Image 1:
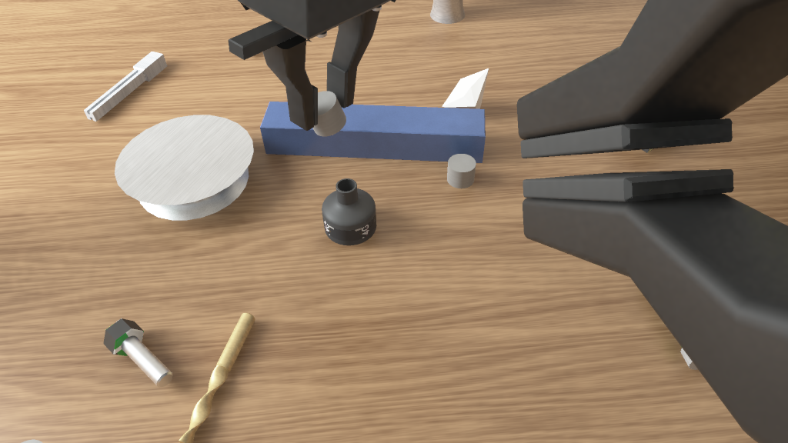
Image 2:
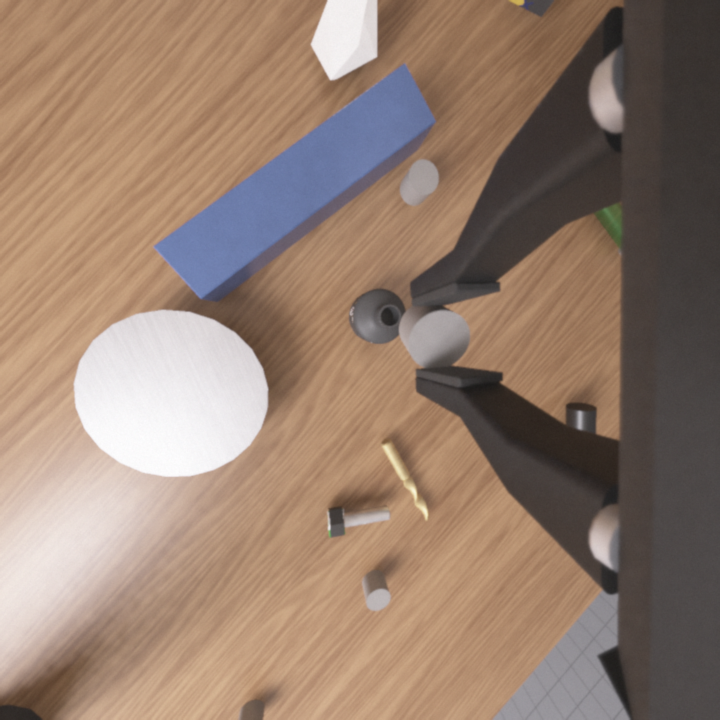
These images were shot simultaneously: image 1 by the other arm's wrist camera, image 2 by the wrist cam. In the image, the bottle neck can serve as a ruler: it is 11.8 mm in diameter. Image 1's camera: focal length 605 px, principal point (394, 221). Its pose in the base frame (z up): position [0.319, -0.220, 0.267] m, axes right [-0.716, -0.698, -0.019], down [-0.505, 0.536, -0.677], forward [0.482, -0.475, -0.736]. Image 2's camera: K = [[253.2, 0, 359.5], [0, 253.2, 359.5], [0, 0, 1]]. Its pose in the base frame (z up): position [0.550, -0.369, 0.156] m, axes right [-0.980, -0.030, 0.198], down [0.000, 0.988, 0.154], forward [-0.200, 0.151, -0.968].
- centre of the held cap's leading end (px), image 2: (425, 327)
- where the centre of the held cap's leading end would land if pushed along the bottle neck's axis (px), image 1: (338, 187)
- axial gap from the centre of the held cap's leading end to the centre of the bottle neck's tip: 44.1 mm
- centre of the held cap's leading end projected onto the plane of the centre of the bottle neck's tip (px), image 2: (385, 324)
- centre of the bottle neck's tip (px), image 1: (346, 185)

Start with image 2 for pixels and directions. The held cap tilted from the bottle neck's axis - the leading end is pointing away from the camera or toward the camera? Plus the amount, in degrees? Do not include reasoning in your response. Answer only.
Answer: away, 9°

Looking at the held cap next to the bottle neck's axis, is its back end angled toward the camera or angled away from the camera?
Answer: toward
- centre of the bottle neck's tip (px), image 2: (390, 316)
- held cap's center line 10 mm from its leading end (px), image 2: (434, 336)
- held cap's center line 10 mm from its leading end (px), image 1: (322, 109)
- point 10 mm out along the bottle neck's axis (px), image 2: (396, 316)
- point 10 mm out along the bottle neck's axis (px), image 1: (344, 172)

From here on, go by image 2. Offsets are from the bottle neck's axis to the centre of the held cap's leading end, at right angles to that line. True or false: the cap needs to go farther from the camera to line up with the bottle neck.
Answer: True

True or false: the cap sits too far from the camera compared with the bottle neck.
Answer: False
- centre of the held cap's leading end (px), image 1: (330, 124)
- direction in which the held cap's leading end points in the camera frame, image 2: [-0.04, -0.39, 0.92]
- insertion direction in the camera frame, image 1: [0.02, 0.68, 0.74]
